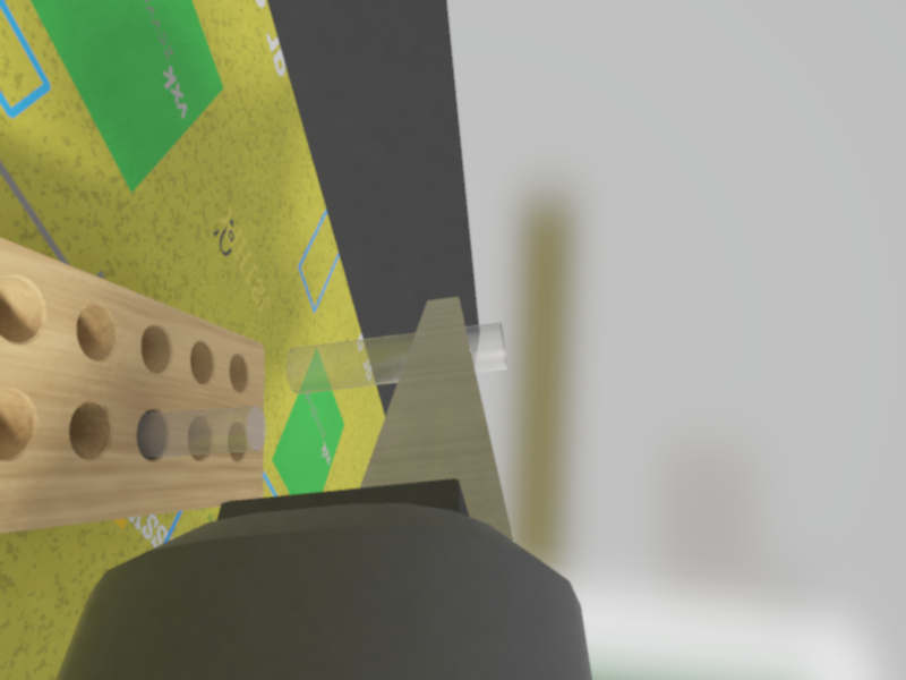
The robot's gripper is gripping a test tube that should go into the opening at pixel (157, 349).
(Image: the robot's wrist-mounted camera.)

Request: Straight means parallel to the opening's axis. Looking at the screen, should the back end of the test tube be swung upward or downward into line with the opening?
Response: downward
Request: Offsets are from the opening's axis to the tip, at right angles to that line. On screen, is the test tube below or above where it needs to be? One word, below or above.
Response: below
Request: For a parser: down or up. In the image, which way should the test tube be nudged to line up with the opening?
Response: up
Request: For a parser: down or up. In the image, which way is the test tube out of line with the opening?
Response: down
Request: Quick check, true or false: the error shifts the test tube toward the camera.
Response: True
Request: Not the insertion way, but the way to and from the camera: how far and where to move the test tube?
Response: 9 mm farther from the camera
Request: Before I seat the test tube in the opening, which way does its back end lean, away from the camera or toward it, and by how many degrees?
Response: Away from the camera, by 7 degrees.
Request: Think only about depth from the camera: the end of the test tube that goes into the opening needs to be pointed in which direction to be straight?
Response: Away from the camera
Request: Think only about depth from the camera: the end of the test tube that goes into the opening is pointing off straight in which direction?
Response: Toward the camera
